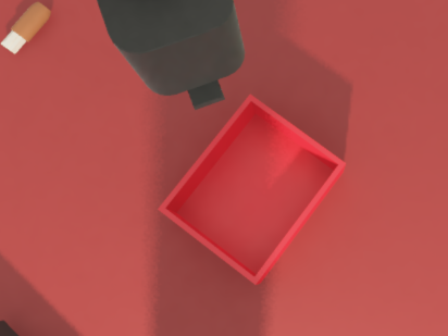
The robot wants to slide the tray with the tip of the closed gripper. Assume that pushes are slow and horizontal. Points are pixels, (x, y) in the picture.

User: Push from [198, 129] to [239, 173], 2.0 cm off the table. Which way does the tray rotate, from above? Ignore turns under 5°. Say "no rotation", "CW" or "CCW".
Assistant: no rotation
